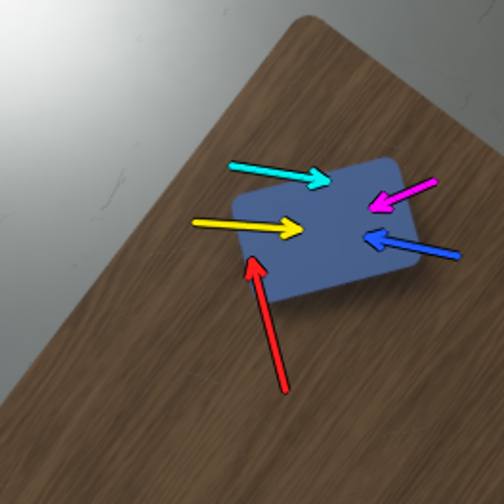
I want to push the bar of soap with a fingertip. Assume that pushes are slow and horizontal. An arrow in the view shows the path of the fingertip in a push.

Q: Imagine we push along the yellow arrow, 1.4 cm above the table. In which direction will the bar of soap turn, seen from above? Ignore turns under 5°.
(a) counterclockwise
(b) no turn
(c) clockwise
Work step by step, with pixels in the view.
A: The push goes from (195, 222) to (298, 229).
In the view, it goes mostly right.
The center of mass is at (323, 230).
The push's line passes through the center of mass.
Pushing right, through the center of mass, slides it with almost no turn.
Answer: b
